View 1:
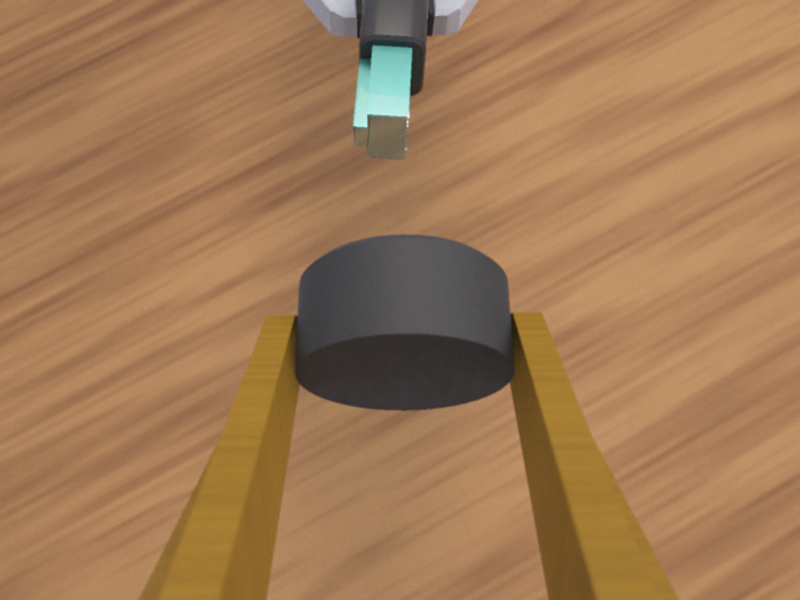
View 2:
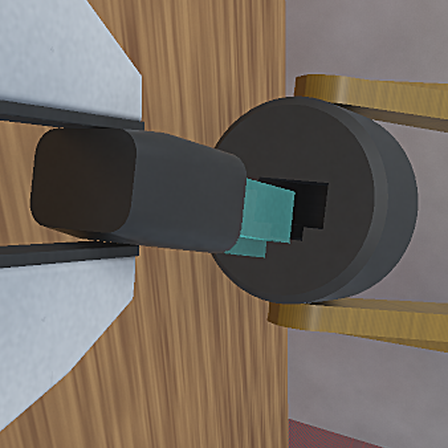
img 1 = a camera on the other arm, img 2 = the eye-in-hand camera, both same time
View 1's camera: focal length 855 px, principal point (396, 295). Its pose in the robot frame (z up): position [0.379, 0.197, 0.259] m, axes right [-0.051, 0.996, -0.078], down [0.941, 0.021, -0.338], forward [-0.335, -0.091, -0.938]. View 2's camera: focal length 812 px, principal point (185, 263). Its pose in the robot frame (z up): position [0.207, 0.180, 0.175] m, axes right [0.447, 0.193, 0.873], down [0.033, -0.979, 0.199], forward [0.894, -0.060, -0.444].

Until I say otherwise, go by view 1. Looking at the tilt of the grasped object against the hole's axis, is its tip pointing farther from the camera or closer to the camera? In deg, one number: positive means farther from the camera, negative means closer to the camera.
-1

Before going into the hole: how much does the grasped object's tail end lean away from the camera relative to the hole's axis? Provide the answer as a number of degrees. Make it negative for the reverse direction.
1

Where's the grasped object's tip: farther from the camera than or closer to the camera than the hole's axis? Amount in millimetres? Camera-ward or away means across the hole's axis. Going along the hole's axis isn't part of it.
6 mm closer

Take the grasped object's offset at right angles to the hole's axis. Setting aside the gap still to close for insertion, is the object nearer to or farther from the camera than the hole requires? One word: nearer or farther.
nearer

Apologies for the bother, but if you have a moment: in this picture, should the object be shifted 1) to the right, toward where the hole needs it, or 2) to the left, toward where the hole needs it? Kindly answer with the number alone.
1

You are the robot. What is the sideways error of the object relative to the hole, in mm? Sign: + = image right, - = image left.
-2 mm

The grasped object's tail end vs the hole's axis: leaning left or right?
Right

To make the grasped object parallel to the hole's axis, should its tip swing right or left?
Right

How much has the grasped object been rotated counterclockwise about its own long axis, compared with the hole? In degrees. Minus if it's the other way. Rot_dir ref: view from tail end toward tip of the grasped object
2
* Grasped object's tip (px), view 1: (386, 138)
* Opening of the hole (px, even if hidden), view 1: (401, 277)
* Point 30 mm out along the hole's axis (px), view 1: (400, 125)
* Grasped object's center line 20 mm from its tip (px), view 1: (393, 47)
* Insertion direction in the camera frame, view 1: [0.01, 0.90, -0.43]
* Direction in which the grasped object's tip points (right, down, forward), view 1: [-0.05, 0.89, -0.46]
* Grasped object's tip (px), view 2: (253, 214)
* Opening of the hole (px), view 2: (290, 202)
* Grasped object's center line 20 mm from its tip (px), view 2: (166, 196)
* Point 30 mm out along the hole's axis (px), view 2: (188, 190)
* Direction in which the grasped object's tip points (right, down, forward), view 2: [0.56, 0.05, 0.83]
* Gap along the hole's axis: 23 mm
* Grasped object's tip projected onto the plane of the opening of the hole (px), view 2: (323, 220)
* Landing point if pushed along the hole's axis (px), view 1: (387, 259)
